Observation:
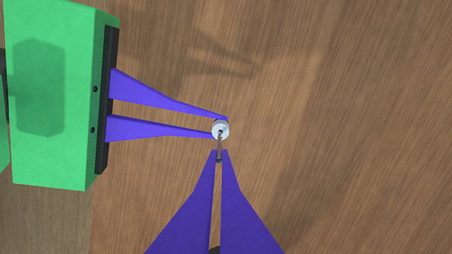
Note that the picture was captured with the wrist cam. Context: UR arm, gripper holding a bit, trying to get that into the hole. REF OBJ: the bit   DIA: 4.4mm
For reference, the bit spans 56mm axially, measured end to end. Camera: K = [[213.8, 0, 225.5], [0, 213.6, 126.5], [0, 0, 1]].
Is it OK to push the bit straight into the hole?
Yes. It's lined up and straight, so push it straight in.

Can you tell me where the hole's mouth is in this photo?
(220,131)

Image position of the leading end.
(220,132)

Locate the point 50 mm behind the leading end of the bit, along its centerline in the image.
(219,156)

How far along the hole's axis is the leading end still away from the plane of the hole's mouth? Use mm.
Hard to tell from this far: about 0 to 13 mm. A closer look would settle it.

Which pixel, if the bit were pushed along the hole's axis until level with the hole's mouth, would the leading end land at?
(220,131)
